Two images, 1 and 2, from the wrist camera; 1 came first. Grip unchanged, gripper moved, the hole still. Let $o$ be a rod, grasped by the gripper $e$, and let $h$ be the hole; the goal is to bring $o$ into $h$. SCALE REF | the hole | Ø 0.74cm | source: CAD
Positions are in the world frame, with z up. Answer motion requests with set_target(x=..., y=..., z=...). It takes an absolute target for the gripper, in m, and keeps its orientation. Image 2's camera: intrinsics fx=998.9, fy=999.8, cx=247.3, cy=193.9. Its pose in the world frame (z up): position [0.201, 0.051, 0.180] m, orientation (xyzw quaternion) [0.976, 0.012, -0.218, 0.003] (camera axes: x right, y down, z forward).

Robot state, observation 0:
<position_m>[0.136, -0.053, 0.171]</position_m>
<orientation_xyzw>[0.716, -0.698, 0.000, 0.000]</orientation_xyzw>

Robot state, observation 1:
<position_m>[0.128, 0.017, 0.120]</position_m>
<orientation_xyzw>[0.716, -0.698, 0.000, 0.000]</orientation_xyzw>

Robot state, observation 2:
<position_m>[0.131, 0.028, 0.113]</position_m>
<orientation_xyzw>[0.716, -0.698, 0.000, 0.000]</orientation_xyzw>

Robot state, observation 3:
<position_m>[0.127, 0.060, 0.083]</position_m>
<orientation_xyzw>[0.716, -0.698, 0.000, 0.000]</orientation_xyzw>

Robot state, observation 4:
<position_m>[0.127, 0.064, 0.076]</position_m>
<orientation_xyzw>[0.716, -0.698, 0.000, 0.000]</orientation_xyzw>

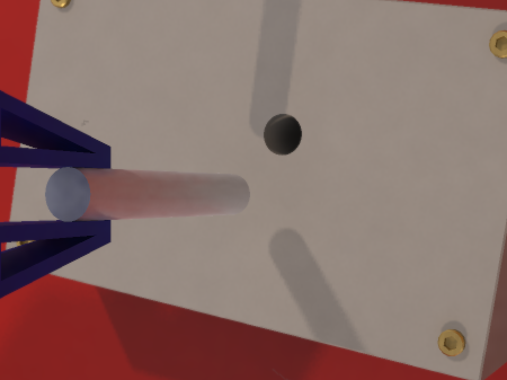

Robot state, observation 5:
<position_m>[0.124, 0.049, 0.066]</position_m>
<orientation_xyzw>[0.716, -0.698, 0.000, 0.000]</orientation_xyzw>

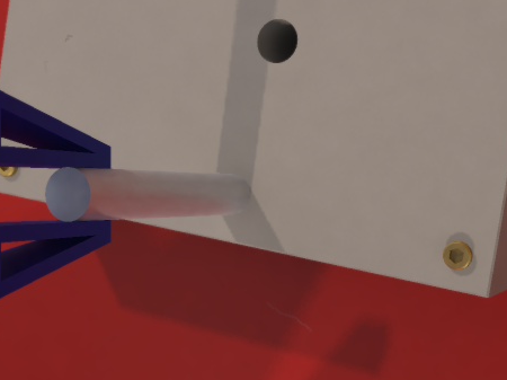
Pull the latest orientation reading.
[0.716, -0.698, 0.000, 0.000]
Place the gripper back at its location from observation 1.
set_target(x=0.128, y=0.017, z=0.120)
